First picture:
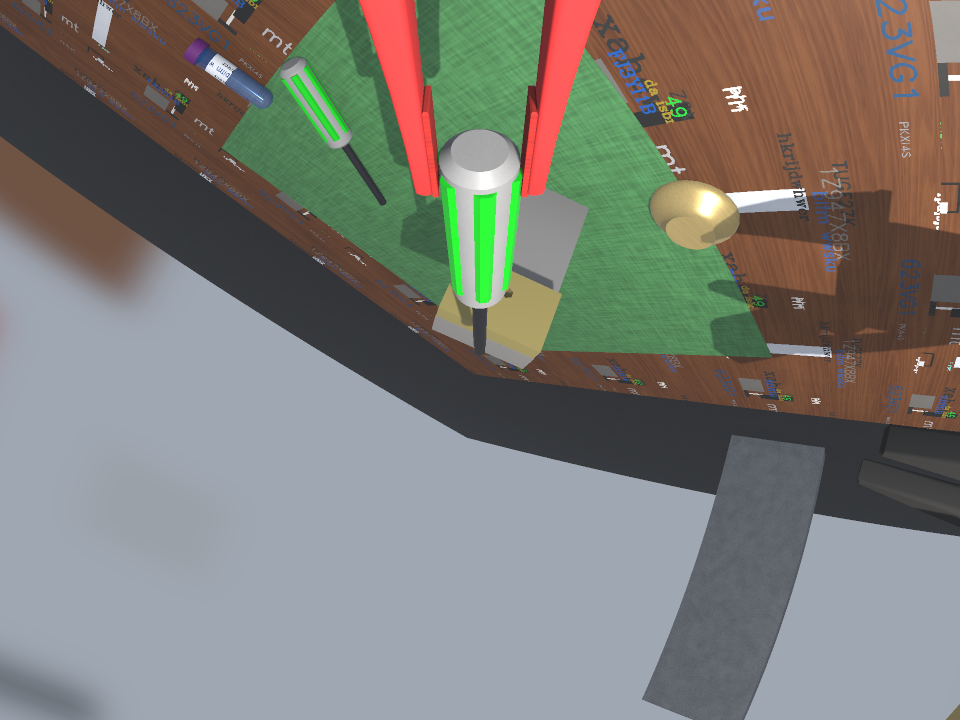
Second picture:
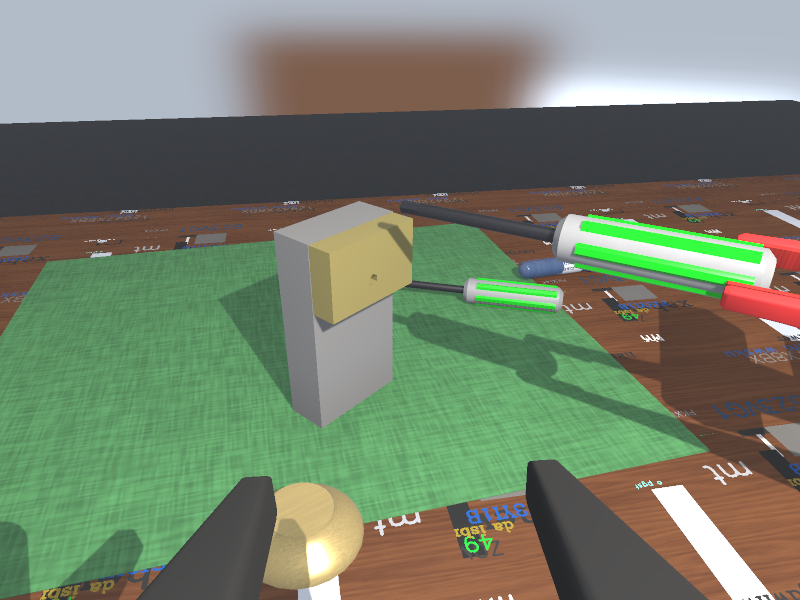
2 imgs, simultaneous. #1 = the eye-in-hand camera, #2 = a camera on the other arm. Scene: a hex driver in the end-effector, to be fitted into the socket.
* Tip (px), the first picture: (479,350)
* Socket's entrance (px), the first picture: (507,292)
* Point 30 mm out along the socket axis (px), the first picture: (520,271)
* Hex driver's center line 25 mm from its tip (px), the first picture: (479,333)
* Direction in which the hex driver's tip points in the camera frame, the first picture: [0.00, 0.30, 0.96]
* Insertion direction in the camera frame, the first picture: [-0.17, 0.23, 0.96]
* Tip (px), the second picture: (402,206)
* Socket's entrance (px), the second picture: (373,279)
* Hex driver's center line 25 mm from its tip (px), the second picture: (450,215)
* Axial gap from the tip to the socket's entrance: 17 mm
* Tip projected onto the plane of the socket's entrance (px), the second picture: (376,198)
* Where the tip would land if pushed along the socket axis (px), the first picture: (474,358)

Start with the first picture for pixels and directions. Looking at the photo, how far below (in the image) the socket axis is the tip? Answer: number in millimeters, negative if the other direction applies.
39

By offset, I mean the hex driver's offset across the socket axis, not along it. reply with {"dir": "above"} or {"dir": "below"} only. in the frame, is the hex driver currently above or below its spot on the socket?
{"dir": "below"}

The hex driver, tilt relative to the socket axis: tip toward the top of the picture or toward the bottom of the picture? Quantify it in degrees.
4 degrees down

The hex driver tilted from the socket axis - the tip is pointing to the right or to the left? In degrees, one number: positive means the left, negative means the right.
-10

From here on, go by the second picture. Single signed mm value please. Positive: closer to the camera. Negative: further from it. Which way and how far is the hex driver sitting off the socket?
19

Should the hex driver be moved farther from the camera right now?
Yes

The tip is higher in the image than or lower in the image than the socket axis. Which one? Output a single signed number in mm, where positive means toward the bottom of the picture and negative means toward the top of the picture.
-39

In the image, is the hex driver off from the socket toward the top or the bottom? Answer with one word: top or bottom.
top
